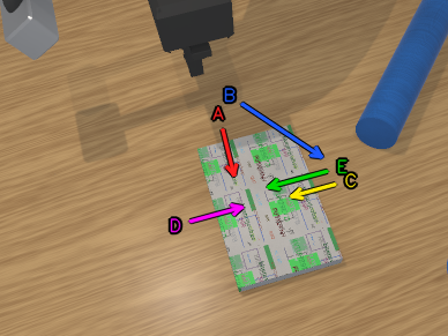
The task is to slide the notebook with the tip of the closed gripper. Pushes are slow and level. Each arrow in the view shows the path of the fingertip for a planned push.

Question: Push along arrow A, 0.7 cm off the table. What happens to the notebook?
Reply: It slides, and turns counterclockwise by about 10° (seen from above).
